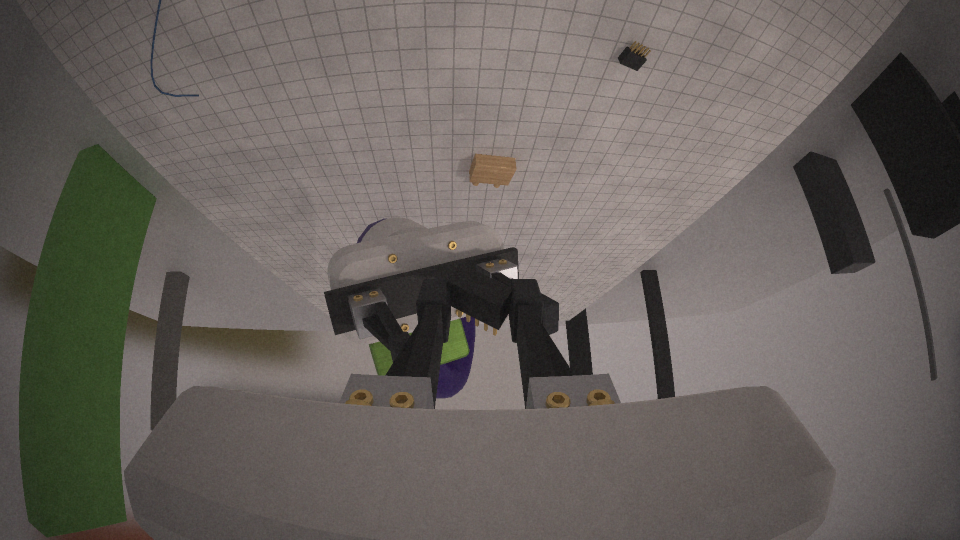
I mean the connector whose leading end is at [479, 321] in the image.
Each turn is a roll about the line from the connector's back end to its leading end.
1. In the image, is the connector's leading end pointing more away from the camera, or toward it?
away
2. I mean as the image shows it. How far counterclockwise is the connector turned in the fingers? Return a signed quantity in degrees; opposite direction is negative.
-30
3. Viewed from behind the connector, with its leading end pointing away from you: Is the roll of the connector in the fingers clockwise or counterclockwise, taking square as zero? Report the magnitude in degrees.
clockwise, 30°
